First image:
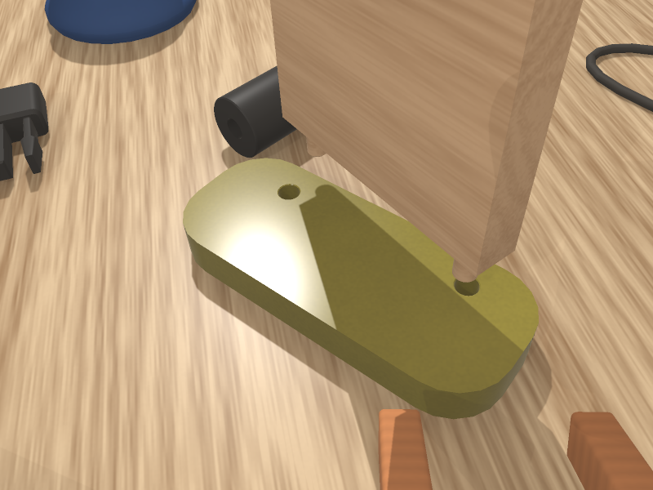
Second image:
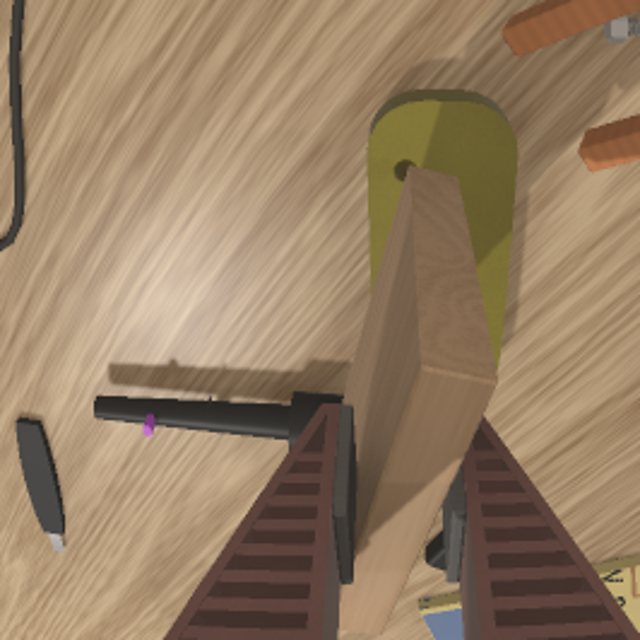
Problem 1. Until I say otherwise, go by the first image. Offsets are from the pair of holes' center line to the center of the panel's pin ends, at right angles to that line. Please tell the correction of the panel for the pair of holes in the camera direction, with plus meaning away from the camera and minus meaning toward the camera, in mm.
-1.4 mm
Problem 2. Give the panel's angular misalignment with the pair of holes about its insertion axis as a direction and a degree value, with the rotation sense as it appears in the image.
clockwise 15 deg
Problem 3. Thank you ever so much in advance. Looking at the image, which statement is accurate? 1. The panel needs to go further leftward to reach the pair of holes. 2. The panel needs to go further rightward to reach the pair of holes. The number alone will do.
1
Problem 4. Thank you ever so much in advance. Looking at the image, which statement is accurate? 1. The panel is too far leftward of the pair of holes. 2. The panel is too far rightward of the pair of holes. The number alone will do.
2
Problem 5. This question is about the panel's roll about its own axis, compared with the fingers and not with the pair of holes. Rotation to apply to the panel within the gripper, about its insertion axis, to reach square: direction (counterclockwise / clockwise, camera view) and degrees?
counterclockwise, 15°
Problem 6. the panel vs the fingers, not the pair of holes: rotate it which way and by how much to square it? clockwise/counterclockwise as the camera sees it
counterclockwise, 15°
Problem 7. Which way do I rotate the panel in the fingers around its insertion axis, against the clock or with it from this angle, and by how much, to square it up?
Against the clock, 15°
